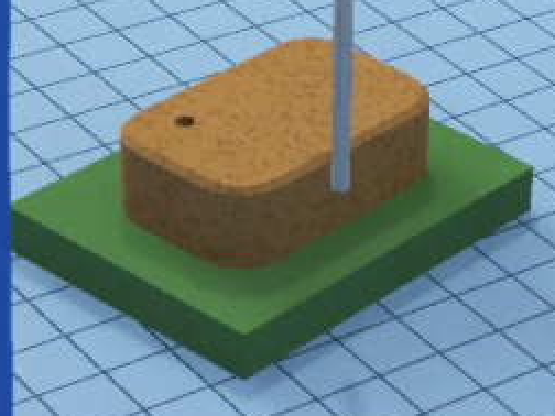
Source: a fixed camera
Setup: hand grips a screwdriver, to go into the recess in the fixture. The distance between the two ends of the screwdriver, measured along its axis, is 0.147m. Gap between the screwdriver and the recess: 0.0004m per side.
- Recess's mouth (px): (185, 121)
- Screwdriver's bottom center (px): (340, 188)
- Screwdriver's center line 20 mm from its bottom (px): (341, 95)
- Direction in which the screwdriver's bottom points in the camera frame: [-0.07, 0.82, 0.56]
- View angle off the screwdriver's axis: 63.5 deg
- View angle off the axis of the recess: 60.2 deg
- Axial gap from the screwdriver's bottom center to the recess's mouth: 3.0 mm
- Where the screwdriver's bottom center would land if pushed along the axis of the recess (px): (339, 201)
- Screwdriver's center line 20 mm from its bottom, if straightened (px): (342, 99)
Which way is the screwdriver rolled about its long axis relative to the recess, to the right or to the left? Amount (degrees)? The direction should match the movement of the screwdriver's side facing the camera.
Hard to tell from this view: somewhere between 44.0 deg left and 8.0 deg right. I'd look again from closer, or from another side.
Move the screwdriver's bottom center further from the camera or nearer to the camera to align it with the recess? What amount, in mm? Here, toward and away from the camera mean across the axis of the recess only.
Further, 30.3 mm
